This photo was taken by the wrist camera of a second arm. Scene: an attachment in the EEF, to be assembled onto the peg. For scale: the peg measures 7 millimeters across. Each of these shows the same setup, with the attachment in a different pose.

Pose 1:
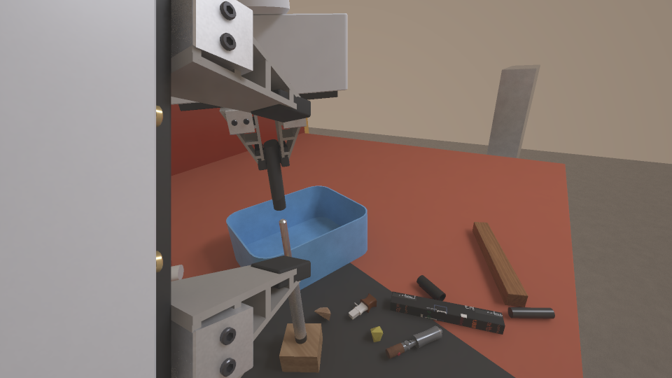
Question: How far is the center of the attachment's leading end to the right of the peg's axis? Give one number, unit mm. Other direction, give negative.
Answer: -0.5

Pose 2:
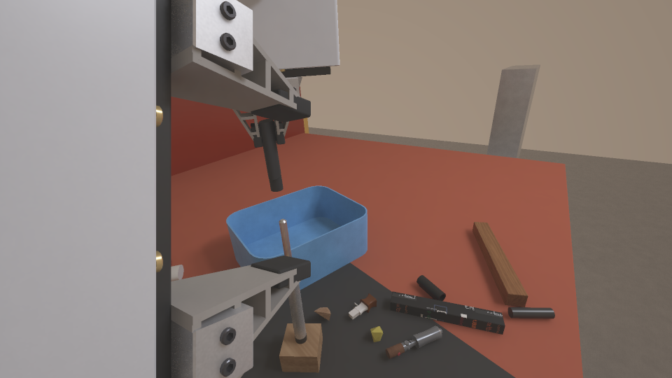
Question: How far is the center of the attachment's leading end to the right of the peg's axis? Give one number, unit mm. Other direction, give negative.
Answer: -0.4

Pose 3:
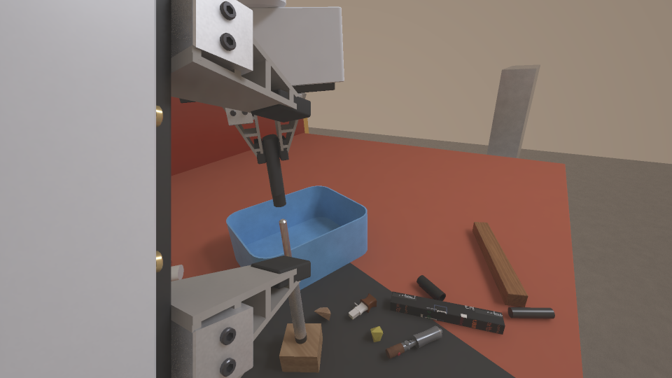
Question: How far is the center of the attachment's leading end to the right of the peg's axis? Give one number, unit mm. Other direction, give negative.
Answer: 0.0

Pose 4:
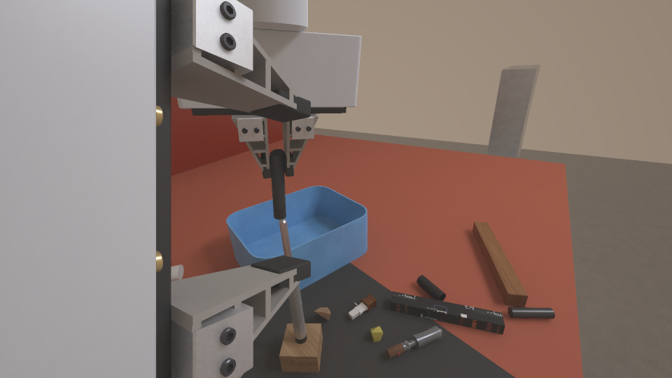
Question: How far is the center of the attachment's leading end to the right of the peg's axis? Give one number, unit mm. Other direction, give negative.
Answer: -1.7

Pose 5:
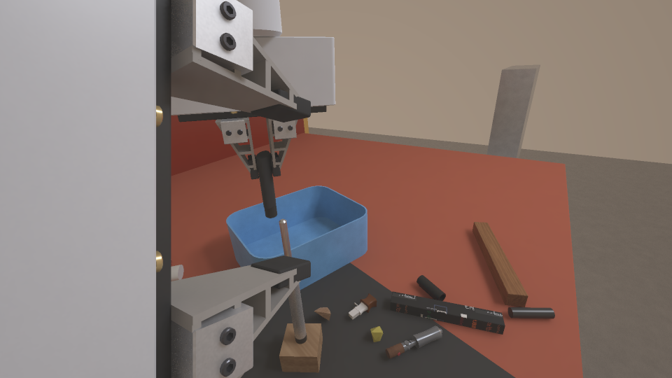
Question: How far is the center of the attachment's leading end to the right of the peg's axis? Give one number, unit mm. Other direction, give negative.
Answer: -9.2

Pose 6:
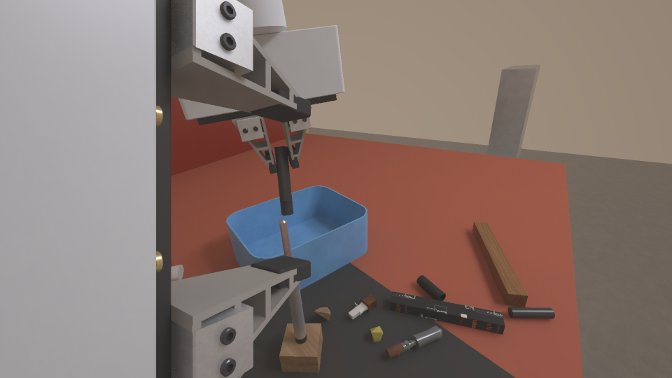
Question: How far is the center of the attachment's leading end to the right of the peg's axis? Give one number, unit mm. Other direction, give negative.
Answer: 5.3
